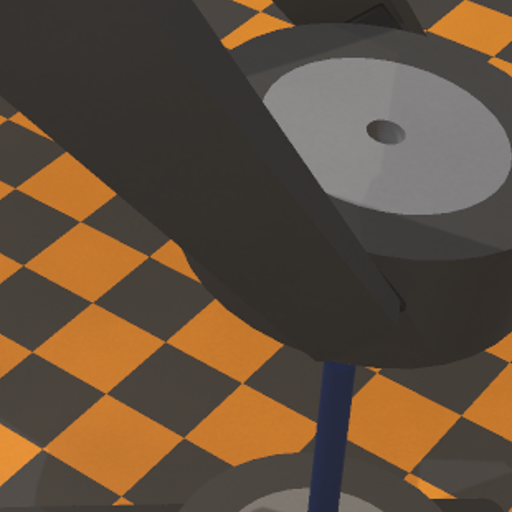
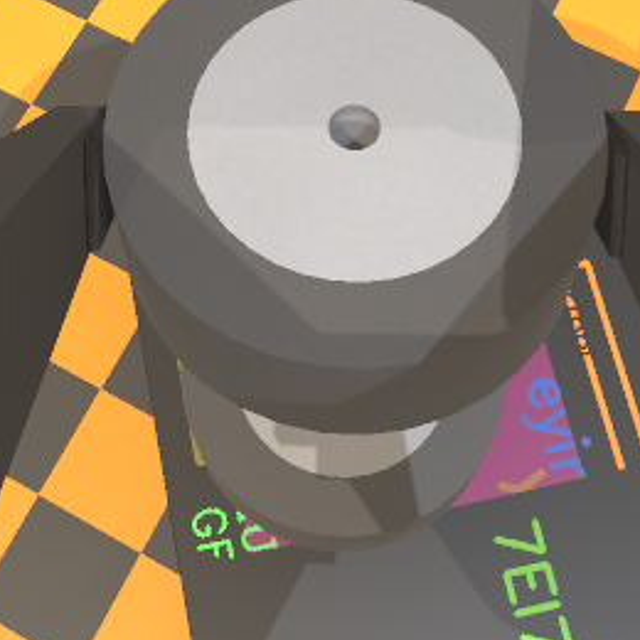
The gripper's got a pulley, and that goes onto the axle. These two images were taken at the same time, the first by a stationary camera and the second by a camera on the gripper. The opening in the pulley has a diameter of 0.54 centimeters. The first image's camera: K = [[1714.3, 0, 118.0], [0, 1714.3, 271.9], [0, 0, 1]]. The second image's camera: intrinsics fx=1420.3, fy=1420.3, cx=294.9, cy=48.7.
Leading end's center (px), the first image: [355, 243]
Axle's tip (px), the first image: [340, 359]
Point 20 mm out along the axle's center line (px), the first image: [351, 258]
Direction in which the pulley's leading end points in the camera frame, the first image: [-0.12, 0.74, 0.67]
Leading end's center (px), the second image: [350, 214]
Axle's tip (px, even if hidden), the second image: [347, 276]
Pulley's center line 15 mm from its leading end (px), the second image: [353, 150]
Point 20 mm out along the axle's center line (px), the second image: [349, 225]
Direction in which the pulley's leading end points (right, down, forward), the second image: [0.01, 0.55, 0.84]
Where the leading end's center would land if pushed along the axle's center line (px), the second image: [347, 275]
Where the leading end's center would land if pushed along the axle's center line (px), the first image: [341, 360]

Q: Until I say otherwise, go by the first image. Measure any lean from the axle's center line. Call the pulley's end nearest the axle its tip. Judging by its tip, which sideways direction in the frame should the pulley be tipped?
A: Right

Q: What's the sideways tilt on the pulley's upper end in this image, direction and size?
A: Right, 6.9°

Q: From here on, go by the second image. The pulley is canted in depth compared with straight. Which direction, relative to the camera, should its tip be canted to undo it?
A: Away from the camera

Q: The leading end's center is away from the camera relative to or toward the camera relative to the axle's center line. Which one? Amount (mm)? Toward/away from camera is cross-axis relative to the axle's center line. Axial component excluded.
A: Away, 0.2 mm
